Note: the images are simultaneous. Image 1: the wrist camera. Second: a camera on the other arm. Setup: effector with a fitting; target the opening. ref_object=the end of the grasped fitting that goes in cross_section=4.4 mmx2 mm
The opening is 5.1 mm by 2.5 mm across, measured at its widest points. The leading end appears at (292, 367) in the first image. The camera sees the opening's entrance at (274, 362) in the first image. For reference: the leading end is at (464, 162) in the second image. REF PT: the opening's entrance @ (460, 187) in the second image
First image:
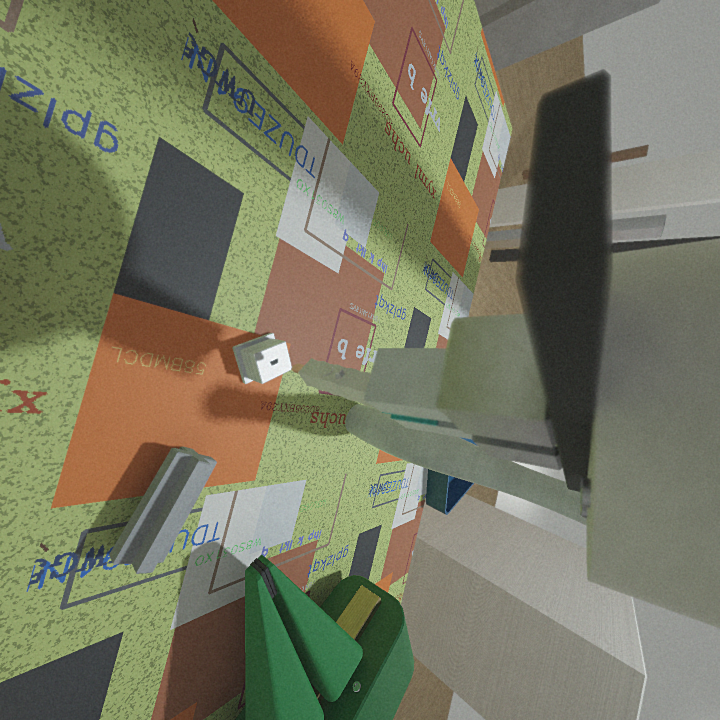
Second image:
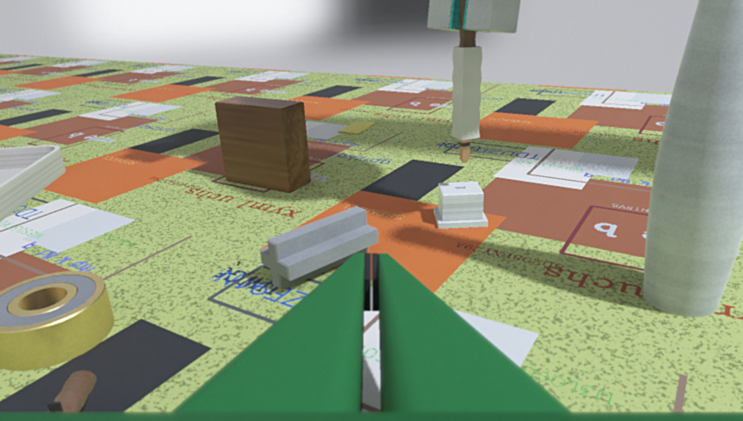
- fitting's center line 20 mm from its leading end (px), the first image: (322, 375)
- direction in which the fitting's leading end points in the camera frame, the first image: [-0.76, -0.16, 0.63]
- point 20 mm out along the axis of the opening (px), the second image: (461, 144)
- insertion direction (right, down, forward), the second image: [0.04, 0.92, 0.38]
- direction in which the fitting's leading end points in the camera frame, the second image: [0.04, 0.92, 0.38]
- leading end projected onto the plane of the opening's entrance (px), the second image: (464, 188)
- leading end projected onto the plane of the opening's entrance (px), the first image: (277, 362)

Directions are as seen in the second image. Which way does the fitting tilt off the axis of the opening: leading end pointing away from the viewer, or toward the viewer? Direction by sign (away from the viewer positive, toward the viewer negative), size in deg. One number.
0

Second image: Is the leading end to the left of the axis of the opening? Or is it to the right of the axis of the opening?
right

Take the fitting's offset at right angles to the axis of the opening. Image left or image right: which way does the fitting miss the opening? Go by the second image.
Image right

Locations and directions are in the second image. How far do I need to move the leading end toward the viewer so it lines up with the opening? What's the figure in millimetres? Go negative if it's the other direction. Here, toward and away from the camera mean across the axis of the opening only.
-1

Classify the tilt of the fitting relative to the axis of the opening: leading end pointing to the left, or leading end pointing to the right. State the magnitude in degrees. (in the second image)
0°

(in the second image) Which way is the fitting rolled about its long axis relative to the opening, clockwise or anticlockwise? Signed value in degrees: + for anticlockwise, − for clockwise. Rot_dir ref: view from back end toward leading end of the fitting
21
